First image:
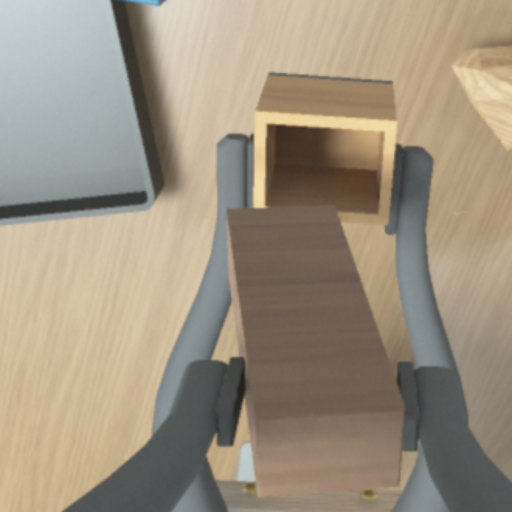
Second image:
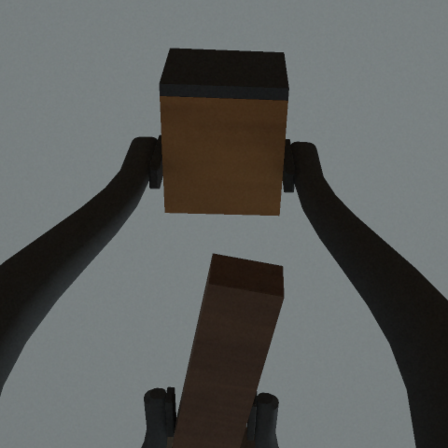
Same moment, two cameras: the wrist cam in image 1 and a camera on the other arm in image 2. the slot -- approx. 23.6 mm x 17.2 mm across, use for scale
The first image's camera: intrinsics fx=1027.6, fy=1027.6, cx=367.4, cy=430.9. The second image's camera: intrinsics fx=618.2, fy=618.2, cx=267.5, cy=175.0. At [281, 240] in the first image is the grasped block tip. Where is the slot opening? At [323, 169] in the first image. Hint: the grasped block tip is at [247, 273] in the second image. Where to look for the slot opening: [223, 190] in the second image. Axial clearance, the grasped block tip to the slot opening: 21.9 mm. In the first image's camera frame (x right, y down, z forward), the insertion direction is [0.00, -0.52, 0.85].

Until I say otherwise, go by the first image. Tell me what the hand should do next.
Tilt the grasped block's tail end 10° left and 3° towards the camera, pivoting on its leading end. Turn it 2° clockwise, as seen from its tail end. Shift the grasped block 6 mm right and 8 mm towards the camera. Then push it straight in.
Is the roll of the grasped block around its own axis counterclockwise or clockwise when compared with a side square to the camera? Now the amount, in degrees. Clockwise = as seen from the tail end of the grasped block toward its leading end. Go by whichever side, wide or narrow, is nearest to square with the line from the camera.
clockwise, 11°
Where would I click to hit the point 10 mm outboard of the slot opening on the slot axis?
[321, 185]
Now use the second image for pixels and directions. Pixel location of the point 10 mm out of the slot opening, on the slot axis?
[223, 221]
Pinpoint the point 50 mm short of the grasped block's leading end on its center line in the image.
[214, 404]
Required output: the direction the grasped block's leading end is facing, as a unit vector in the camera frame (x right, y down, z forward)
[0.22, -0.87, -0.45]
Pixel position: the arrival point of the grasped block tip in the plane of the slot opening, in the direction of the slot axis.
[250, 206]
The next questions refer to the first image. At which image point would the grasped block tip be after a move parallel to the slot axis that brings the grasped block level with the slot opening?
[288, 201]
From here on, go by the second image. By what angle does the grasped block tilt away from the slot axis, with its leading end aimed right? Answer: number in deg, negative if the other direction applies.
10
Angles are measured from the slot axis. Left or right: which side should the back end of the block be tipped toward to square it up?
Right
